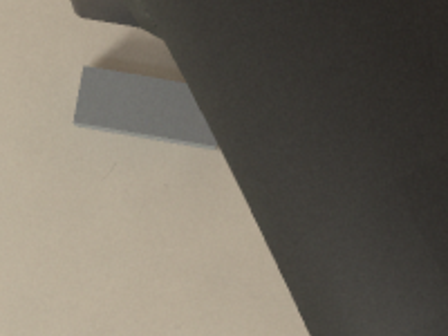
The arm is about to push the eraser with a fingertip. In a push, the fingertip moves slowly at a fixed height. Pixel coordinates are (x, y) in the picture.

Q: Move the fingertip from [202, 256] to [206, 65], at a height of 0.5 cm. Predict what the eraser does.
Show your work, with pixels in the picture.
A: In the picture, it goes mostly up.
The center of mass is at [150, 108].
The push's line passes right of the center of mass.
Pushing up, right of the center of mass, turns it counterclockwise.
Answer: It slides, and turns counterclockwise by about 50° (seen from above).
